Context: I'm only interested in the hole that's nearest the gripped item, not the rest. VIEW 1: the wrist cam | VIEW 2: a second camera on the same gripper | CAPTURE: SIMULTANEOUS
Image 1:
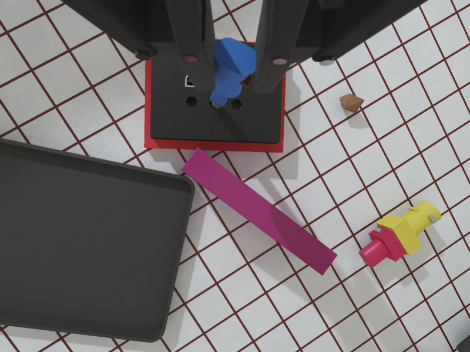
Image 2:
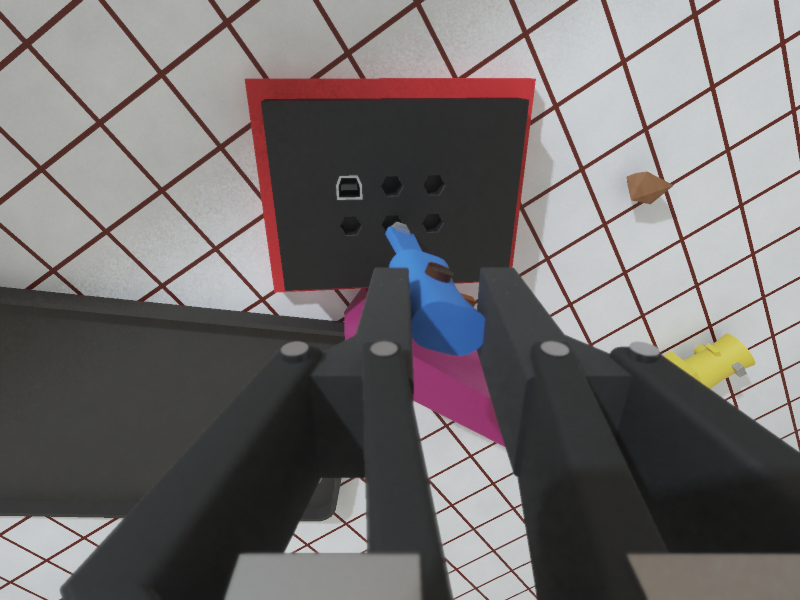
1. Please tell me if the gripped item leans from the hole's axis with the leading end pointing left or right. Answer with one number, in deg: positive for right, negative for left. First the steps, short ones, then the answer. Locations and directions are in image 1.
Leading end at [216, 103]
50 mm back along its center line: [226, 81]
If it were straight, that would be at [222, 83]
The difference has a component of 3.6 px right
At about 1.77 px/mm, that's 3.6 / 1.77 = 2.0 mm
Its tail end leans asin(2.0 / 50) = 2° that way, so its leading end points left
=> -2
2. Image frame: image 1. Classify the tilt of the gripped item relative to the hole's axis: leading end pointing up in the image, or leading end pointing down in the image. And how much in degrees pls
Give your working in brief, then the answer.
Leading end at [216, 103]
50 mm back along its center line: [226, 81]
If it were straight, that would be at [222, 83]
The difference has a component of 2.1 px up in the image
At about 1.8 px/mm, that's 2.1 / 1.8 = 1.2 mm
Its tail end leans asin(1.2 / 50) = 1° that way, so its leading end points down in the image
=> Down, 1°
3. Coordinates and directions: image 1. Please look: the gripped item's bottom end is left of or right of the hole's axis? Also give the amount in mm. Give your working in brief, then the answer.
Leading end at [216, 103], hole at [214, 103]
Gap along the axis ≈ 3.9 mm
Pushed straight in, it lands at [216, 104]
Its miss has a component of 2.1 px right
Scale that way ≈ 1.31 px/mm
Offset = 2.1 / 1.31 = 1.6 mm
=> Right, 1.6 mm
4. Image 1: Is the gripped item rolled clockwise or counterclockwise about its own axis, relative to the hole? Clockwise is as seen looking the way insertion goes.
Clockwise
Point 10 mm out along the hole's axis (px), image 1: [215, 100]
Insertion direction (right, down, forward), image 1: [-0.13, -0.04, 0.99]
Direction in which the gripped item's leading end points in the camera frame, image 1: [-0.17, -0.02, 0.99]
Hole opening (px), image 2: [392, 224]
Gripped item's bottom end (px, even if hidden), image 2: [397, 230]
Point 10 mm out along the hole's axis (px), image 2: [395, 232]
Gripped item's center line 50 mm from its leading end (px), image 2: [422, 277]
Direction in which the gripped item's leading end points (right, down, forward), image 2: [-0.16, -0.43, 0.89]
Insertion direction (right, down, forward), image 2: [-0.12, -0.45, 0.88]
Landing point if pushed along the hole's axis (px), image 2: [396, 227]
